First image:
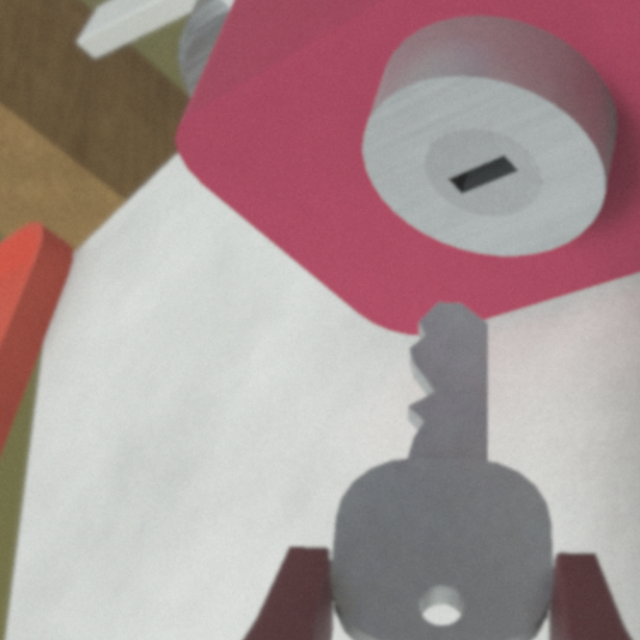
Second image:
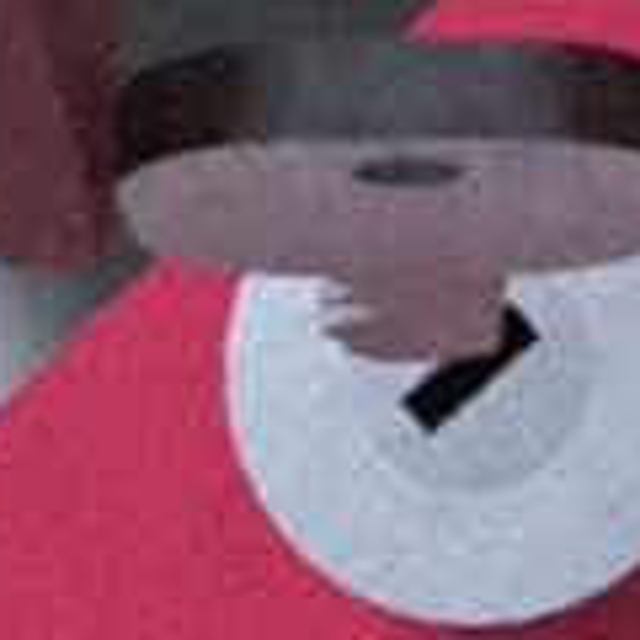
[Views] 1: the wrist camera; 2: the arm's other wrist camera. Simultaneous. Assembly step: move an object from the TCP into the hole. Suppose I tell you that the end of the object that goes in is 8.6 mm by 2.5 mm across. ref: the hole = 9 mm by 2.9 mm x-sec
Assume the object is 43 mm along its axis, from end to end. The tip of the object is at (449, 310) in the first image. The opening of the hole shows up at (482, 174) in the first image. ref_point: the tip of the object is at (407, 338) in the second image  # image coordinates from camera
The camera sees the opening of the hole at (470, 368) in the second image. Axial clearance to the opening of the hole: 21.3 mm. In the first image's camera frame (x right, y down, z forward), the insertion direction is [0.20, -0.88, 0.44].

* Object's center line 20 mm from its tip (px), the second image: (407, 247)
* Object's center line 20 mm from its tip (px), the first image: (445, 452)

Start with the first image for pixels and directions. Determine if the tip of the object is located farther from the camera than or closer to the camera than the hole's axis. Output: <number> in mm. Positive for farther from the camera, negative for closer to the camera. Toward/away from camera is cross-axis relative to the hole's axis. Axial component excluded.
-1.1

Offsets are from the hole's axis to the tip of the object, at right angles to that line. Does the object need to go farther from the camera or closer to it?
Farther from the camera, by 1.1 mm.

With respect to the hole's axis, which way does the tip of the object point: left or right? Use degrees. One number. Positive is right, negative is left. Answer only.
-9

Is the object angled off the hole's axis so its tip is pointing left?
Yes

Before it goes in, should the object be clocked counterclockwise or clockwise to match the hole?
counterclockwise

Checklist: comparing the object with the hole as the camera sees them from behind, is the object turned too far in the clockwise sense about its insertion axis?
Yes
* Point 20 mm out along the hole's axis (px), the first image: (448, 306)

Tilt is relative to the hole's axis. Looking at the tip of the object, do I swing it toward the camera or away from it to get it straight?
Toward

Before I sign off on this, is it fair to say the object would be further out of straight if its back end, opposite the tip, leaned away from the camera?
No
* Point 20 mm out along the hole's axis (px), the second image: (406, 359)
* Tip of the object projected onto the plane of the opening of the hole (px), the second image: (475, 350)
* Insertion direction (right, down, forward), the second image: [0.18, 0.08, 0.98]
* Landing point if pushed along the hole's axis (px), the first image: (485, 169)
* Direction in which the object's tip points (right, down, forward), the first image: [0.00, -0.82, 0.58]
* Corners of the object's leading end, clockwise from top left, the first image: (437, 302), (460, 302), (460, 318), (437, 317)
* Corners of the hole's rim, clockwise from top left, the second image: (398, 400), (510, 299), (542, 336), (430, 437)
